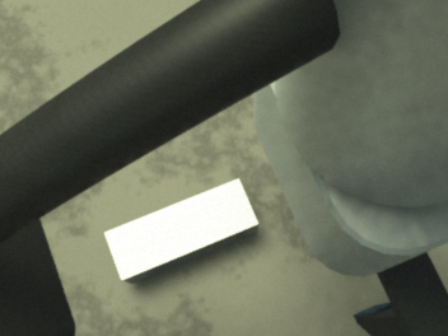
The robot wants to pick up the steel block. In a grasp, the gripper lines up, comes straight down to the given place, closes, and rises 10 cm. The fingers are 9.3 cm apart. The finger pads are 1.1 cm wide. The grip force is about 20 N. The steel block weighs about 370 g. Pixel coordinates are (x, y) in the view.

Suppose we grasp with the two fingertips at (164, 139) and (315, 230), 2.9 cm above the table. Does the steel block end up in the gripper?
No
